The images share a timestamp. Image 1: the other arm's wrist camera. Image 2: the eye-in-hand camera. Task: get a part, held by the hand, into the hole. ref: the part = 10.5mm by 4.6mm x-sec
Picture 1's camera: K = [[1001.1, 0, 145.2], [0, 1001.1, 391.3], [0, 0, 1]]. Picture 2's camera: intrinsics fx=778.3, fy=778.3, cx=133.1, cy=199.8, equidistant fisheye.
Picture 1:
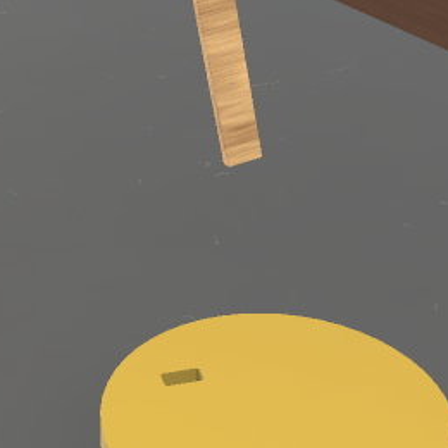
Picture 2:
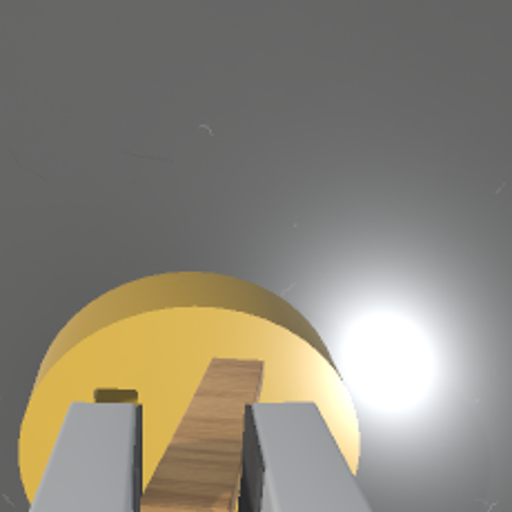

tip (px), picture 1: [243, 160]
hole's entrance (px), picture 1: [182, 376]
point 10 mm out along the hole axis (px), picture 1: [183, 348]
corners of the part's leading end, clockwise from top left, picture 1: [223, 164], [257, 153], [262, 157], [228, 167]
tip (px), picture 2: [237, 369]
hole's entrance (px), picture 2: [115, 398]
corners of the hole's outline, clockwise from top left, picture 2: [93, 388], [137, 389], [137, 408], [94, 408]
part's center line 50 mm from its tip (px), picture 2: [205, 460]
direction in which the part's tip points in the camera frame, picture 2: [0.21, -0.04, 0.98]
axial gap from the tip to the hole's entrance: 49.4 mm
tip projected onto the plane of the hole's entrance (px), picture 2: [219, 285]
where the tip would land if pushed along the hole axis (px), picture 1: [232, 303]
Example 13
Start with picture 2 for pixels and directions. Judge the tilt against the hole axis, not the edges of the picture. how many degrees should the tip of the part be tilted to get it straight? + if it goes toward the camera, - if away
+11°
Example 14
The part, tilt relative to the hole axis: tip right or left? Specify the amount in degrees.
right, 10°
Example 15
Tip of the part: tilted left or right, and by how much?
Right by 10°
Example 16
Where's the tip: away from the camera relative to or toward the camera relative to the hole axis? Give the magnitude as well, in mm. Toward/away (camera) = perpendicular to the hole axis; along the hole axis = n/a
toward, 32.3 mm
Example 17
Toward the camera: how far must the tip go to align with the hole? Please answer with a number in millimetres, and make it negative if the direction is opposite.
-32.3
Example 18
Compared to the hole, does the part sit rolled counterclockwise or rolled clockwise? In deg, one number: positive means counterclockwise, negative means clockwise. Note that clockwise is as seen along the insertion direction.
0
